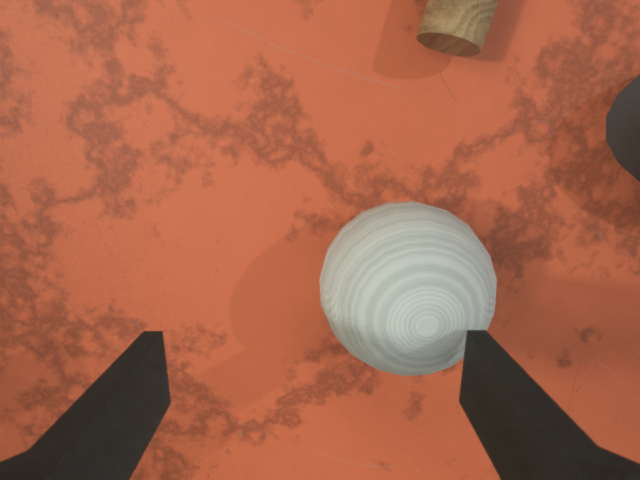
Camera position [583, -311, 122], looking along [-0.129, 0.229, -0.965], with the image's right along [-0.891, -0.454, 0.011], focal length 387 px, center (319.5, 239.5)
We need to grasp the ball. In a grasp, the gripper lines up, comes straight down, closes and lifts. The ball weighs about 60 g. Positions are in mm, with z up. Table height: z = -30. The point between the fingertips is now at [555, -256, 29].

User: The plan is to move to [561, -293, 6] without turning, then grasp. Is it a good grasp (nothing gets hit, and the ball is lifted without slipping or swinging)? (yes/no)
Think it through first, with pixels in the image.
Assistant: Open fingertips: [220, 222] and [483, 222]
Their height above the table: 36 mm
Way in: a finger hits the ball at [488, 262].
Answer: no
